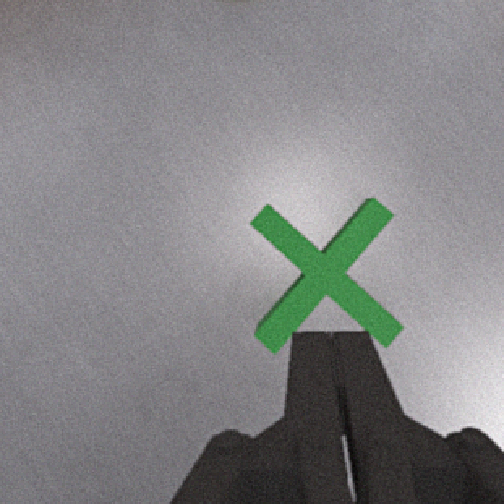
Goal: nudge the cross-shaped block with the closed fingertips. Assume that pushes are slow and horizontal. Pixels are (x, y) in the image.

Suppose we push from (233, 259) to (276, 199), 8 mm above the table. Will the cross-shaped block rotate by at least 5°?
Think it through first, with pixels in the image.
In the image, it goes mostly up.
The center of mass is at (323, 271).
The push's line passes left of the center of mass.
Pushing up, left of the center of mass, turns it clockwise.
Answer: Yes.
